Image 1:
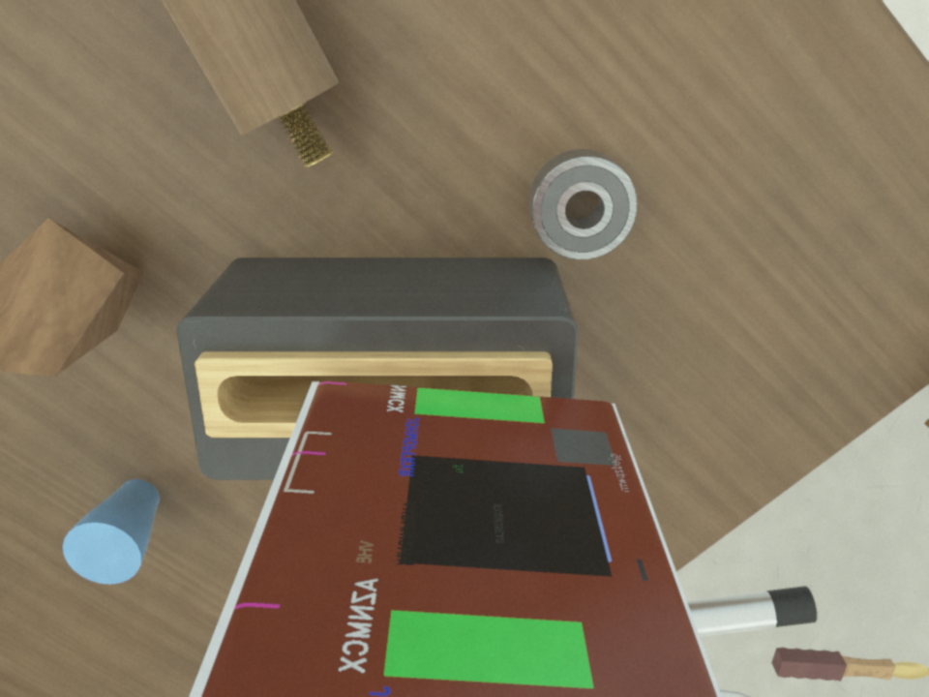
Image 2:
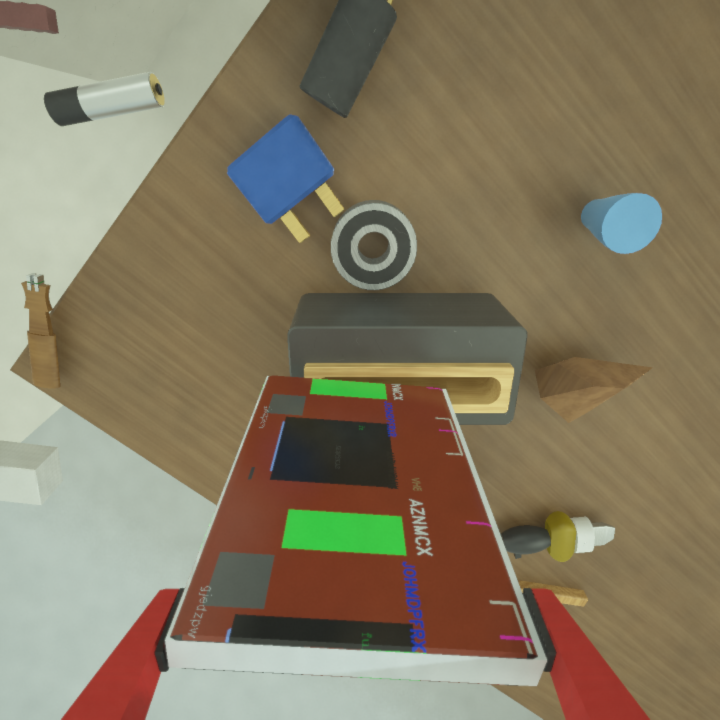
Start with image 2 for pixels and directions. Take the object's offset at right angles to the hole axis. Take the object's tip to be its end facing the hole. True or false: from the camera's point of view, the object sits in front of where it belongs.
True

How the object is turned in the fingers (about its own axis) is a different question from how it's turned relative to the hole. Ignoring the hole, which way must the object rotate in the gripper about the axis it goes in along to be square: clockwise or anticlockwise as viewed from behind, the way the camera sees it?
anticlockwise

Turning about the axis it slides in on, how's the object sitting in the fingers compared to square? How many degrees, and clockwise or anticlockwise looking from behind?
5 degrees clockwise

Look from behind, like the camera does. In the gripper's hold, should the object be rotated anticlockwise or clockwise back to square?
It should be rotated anticlockwise by 5 degrees.

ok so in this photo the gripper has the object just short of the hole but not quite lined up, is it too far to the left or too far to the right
too far to the left

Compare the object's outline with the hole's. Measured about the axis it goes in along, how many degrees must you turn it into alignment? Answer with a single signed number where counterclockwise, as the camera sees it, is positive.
+5 degrees
